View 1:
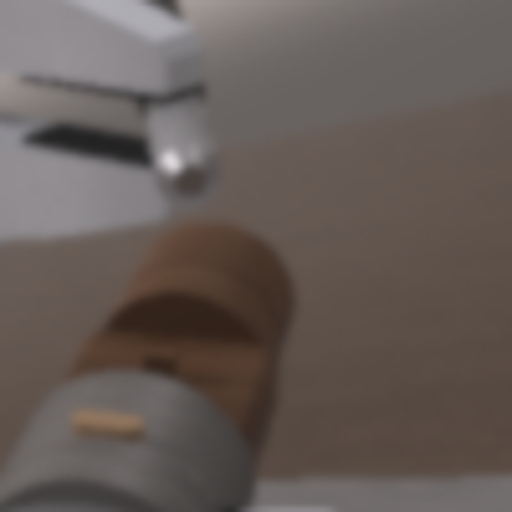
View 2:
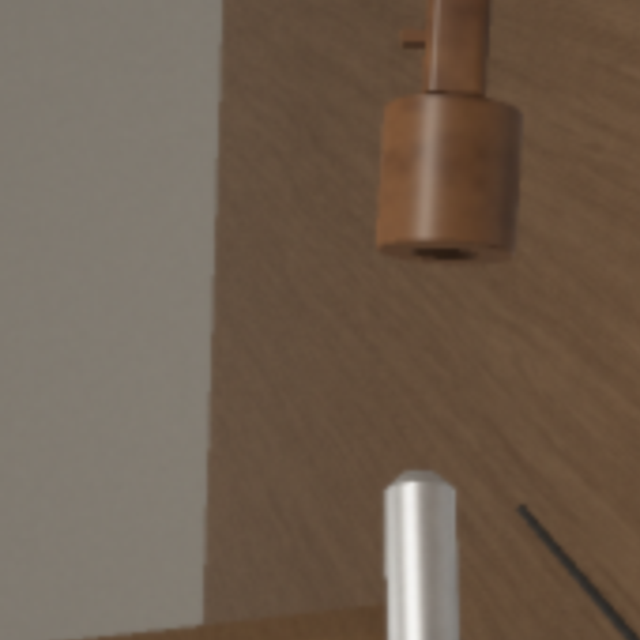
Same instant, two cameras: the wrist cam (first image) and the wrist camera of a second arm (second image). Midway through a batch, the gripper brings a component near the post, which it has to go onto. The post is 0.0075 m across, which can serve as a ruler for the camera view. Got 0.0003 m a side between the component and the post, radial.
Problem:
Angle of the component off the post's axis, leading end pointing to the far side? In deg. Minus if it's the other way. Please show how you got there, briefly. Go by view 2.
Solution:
Leading end at (445, 254)
20 mm back along its center line: (455, 81)
If it were straight, that would be at (440, 100)
The difference has a component of 24.6 px to the near side
At about 4.64 px/mm, that's 24.6 / 4.64 = 5.3 mm
Its back end leans asin(5.3 / 20) = 15° that way, so its leading end points to the far side
So: 15
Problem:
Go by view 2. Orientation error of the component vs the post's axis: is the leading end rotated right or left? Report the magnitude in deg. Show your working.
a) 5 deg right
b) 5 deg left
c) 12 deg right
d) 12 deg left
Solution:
Leading end at (445, 254)
20 mm back along its center line: (455, 81)
If it were straight, that would be at (440, 100)
The difference has a component of 15.3 px right
At about 8.55 px/mm, that's 15.3 / 8.55 = 1.8 mm
Its back end leans asin(1.8 / 20) = 5° that way, so its leading end points left
So: b
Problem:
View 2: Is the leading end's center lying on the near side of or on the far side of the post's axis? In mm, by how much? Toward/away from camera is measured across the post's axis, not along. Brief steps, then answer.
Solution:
View 2: leading end at (445, 254), post at (419, 474)
View 1: leading end at (214, 295), post at (190, 181)
Let g be the gap along the axis, d the offset away from view 2's camera, and s the offset to the right in view 2
s ≈ 3.7 mm
In view 2 it looks 25.2 mm out along the axis: 0.97 g - 0.26 d = 25.2
In view 1 it looks -0.2 mm across the axis (right is positive): 0.98 d - 0.22 s = -0.2
Solving: g = 26.1 mm, d = 0.6 mm
So: far side, 0.6 mm
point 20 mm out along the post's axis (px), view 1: (203, 239)
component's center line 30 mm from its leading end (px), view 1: (146, 449)
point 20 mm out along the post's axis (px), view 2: (414, 303)
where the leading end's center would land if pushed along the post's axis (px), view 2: (453, 475)
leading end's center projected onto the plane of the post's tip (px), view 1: (196, 212)
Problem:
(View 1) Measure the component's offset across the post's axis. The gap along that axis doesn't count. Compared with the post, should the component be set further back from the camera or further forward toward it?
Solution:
Further forward
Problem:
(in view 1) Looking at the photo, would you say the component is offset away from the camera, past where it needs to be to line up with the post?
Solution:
Yes
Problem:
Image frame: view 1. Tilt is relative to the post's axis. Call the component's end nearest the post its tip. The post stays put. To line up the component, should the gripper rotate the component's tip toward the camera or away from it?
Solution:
Rotate the tip 2° away from the camera.
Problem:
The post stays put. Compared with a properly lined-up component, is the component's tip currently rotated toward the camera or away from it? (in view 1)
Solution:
The tip is rotated 2° toward the camera.
